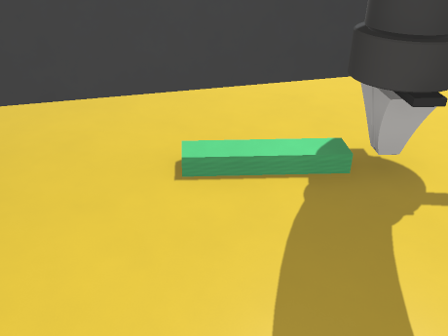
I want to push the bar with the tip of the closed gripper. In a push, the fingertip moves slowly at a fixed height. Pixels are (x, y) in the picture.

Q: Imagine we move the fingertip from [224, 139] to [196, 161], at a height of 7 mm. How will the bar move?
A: It slides, and turns counterclockwise by about 20° (seen from above).
